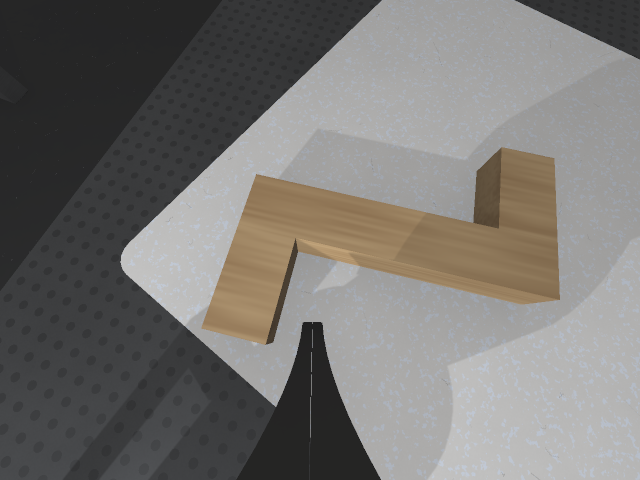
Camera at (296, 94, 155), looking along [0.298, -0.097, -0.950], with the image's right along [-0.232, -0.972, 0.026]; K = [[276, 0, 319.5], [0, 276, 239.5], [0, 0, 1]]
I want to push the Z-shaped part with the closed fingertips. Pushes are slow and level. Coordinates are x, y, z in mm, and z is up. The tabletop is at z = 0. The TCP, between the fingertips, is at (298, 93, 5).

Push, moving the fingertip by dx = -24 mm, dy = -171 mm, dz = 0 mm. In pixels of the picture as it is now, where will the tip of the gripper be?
(622, 294)

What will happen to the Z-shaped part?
It slides along with almost no turn.

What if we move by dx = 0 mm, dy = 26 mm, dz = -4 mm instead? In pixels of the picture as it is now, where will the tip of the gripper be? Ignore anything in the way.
(264, 337)
